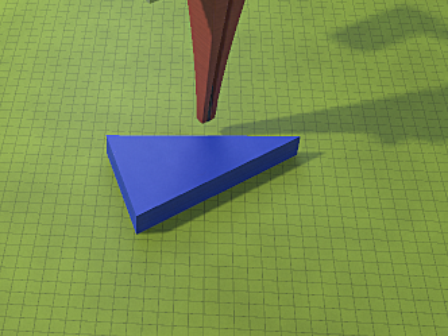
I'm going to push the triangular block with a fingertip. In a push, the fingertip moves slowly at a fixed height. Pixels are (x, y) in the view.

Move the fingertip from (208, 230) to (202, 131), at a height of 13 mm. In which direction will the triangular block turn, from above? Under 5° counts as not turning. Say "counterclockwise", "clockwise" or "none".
counterclockwise
